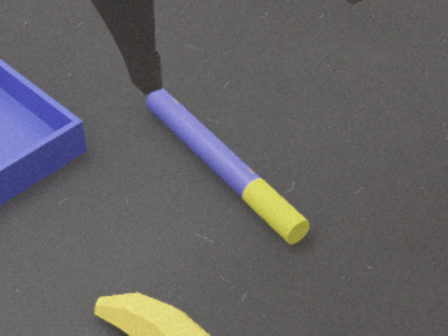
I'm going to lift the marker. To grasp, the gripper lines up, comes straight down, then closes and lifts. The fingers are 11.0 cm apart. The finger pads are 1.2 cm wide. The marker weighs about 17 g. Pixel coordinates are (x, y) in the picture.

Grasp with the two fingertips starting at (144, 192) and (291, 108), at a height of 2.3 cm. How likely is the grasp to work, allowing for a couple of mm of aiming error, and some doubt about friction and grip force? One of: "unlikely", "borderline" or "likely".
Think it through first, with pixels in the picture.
Way in: clear.
Between the pads: nothing. They close 0.7 cm short of it.
Answer: unlikely
